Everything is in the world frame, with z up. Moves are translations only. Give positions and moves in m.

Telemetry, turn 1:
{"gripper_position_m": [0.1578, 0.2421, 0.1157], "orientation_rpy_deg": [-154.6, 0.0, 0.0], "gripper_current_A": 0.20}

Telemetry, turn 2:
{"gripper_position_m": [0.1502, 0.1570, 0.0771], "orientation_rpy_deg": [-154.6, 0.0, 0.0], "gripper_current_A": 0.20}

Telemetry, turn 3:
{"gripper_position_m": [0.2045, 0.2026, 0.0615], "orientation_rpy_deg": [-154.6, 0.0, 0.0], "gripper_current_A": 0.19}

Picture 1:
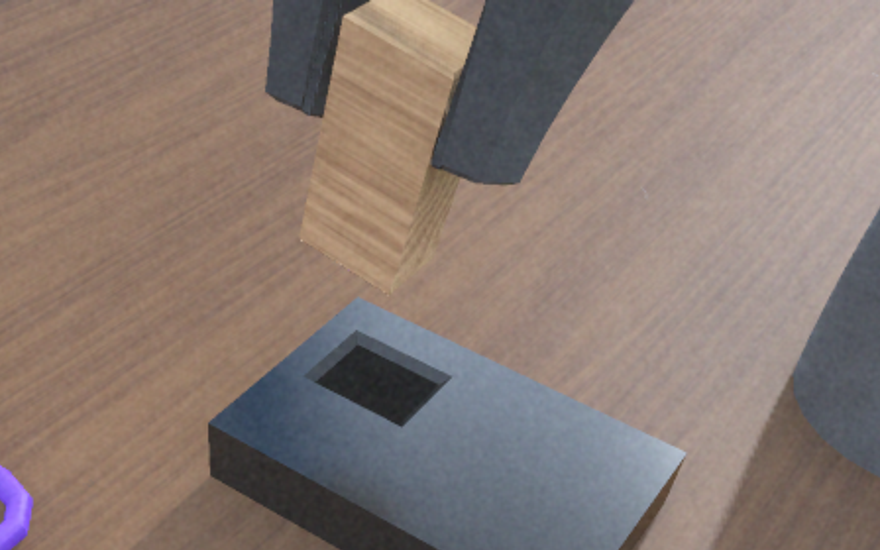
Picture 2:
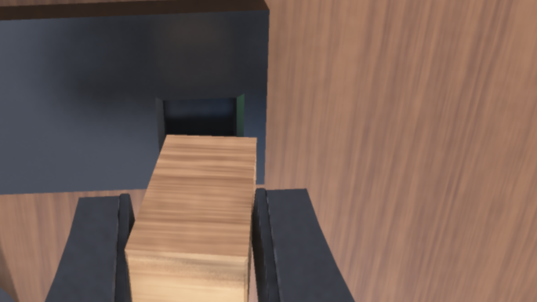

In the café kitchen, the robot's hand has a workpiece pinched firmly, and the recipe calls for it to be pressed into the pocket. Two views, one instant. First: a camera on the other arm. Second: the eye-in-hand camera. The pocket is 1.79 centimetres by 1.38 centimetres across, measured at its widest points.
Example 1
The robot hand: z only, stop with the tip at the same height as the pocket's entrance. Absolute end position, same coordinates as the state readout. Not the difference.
[0.2045, 0.2026, 0.0331]
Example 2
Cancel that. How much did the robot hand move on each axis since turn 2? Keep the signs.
[0.0543, 0.0456, -0.0156]
